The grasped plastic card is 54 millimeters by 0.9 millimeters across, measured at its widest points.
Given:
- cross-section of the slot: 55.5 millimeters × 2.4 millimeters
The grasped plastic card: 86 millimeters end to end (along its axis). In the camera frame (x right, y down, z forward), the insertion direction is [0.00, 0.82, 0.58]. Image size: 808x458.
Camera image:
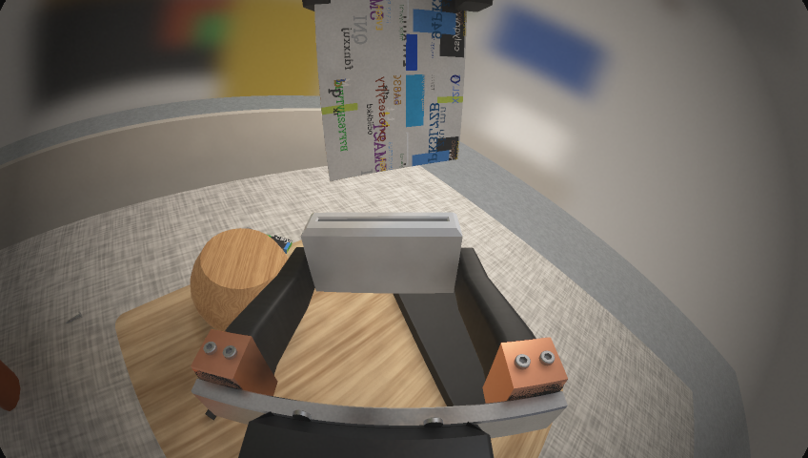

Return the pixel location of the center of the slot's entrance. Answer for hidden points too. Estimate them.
(381, 218)
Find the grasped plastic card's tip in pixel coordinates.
(398, 168)
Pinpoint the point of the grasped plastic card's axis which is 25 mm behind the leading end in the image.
(398, 104)
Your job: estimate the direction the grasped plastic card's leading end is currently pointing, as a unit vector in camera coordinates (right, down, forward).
[0.00, 0.82, 0.58]
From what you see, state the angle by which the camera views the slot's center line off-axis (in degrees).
57
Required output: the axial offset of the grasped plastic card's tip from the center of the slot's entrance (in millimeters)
21.9
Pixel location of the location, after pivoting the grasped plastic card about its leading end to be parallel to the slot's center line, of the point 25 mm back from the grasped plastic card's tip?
(398, 104)
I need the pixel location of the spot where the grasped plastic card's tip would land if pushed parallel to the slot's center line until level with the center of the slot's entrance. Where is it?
(399, 216)
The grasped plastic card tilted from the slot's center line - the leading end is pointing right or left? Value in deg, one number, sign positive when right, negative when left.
0
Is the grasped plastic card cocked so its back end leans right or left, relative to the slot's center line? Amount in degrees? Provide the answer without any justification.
0°
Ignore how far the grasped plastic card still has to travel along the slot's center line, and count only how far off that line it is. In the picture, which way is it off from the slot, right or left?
right
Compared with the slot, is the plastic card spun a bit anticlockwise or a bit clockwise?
anticlockwise
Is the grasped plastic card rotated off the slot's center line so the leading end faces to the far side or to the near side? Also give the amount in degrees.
0°
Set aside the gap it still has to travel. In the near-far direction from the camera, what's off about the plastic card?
It's too far from the camera.
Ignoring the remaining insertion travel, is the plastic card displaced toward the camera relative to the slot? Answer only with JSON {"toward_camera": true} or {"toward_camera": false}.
{"toward_camera": false}
